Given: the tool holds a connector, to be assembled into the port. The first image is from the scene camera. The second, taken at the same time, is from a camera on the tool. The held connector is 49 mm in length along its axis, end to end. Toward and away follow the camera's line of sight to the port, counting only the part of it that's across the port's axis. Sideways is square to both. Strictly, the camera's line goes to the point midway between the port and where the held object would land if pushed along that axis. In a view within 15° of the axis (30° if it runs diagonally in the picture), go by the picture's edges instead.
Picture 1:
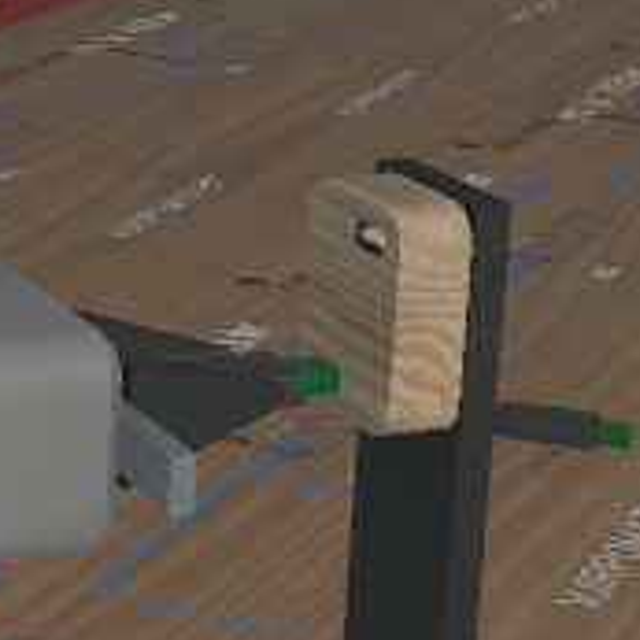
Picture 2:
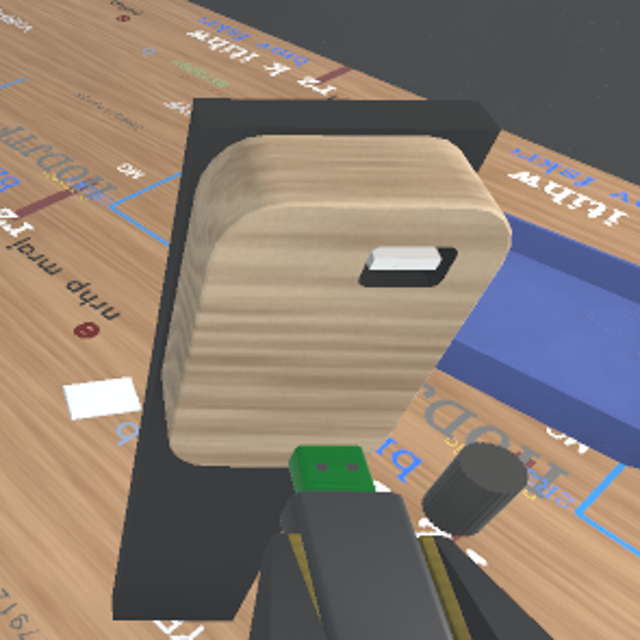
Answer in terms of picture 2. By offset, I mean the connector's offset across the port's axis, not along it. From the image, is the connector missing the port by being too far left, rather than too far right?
Yes
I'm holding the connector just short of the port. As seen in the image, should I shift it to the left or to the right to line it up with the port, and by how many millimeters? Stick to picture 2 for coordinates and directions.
To the right, 20.4 mm
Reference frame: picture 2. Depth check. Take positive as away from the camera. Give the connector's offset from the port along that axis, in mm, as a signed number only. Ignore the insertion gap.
+27.1
